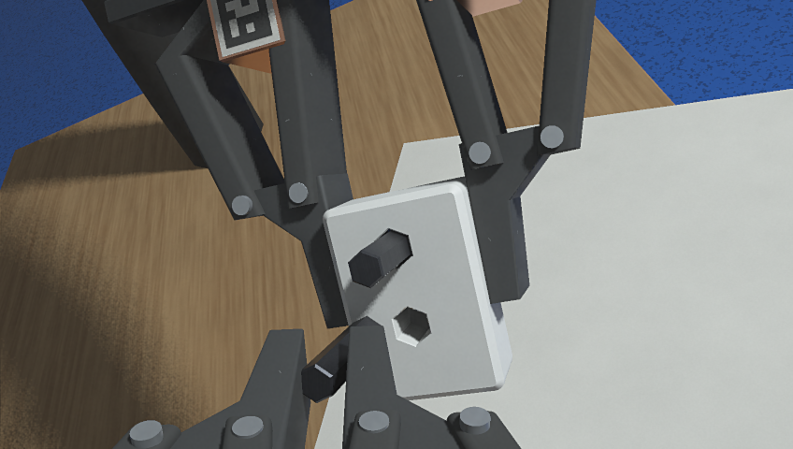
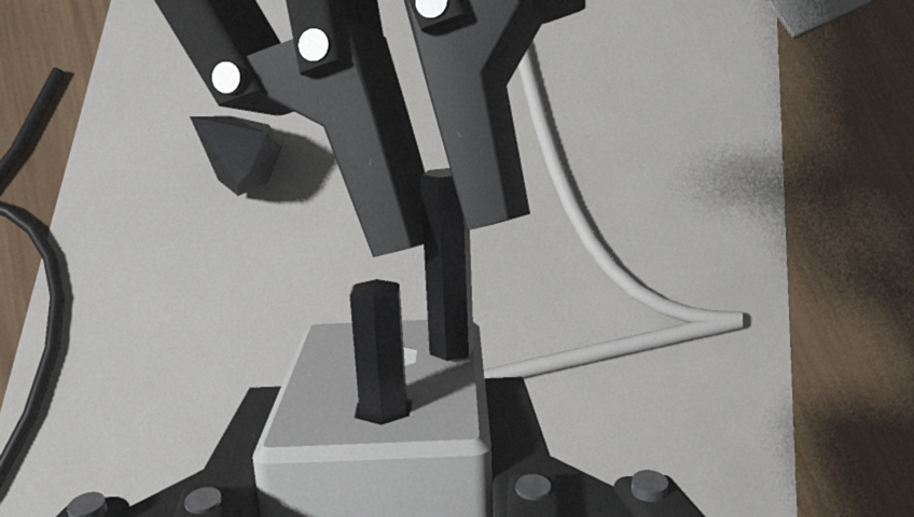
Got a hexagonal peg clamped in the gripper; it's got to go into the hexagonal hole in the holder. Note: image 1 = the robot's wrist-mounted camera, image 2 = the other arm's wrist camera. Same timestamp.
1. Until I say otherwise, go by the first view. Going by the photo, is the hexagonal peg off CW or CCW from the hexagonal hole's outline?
It's off 13.6° CW.
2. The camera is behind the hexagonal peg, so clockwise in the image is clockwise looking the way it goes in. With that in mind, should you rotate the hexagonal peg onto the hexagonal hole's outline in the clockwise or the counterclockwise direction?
Rotate it in the counterclockwise direction.
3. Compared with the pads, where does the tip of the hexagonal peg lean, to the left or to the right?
right
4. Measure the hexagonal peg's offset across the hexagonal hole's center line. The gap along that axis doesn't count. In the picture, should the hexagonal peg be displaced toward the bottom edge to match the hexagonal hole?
No
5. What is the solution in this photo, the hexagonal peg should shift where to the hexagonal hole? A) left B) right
B
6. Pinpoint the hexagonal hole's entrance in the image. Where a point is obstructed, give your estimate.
(411, 326)
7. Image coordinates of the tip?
(367, 331)
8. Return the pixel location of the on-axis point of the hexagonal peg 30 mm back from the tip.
(315, 383)
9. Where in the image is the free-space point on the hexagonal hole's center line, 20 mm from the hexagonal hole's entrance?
(384, 358)
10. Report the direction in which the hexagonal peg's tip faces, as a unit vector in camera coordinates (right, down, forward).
[0.28, -0.18, 0.94]
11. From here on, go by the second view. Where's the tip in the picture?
(451, 352)
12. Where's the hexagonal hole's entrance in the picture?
(391, 357)
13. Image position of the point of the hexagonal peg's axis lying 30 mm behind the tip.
(444, 174)
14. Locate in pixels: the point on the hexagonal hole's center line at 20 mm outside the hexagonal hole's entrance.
(383, 242)
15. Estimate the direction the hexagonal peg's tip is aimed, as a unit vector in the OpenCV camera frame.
[0.04, 0.95, 0.31]
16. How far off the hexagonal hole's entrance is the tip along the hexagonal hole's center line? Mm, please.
1 mm
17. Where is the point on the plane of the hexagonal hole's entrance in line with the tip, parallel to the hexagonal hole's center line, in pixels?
(452, 356)
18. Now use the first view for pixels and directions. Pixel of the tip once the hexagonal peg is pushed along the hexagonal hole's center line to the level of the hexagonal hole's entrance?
(368, 330)
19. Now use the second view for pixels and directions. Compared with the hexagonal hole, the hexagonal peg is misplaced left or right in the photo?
Right
